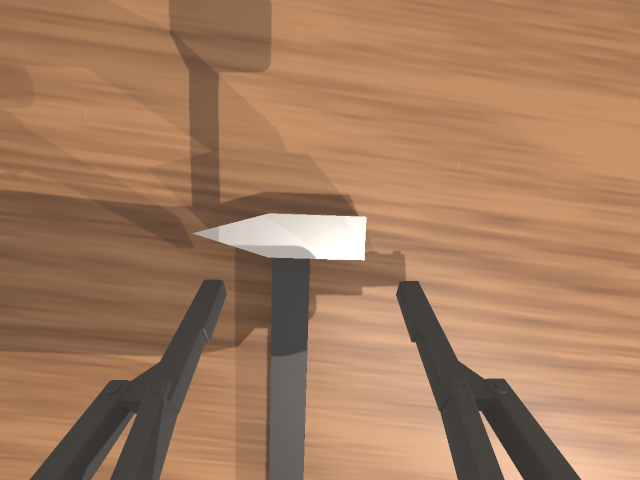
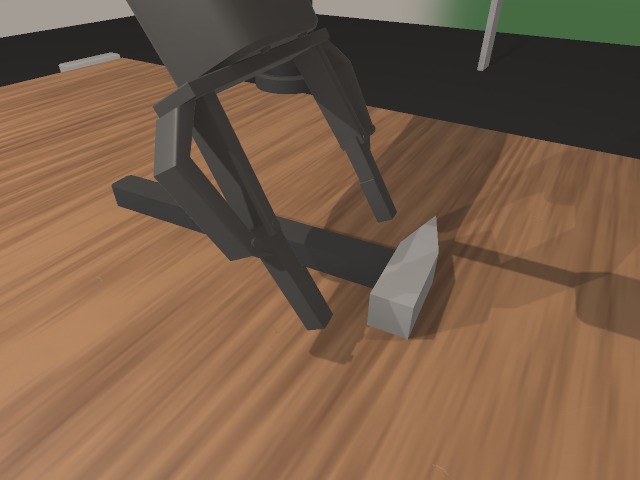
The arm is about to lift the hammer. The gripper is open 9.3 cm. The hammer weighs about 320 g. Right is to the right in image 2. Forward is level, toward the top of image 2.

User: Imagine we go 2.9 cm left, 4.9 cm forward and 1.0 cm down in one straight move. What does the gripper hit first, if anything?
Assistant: Nothing
